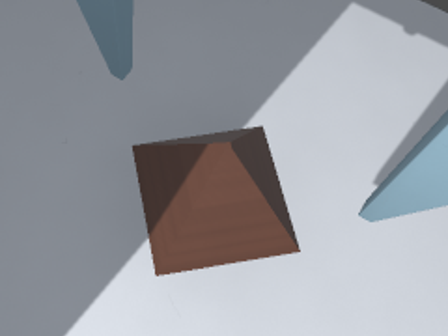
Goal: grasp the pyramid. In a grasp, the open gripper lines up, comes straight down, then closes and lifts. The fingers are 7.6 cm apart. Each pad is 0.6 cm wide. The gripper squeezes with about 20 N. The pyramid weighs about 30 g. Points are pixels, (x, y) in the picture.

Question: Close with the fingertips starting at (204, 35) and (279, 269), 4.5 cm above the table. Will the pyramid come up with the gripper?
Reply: No
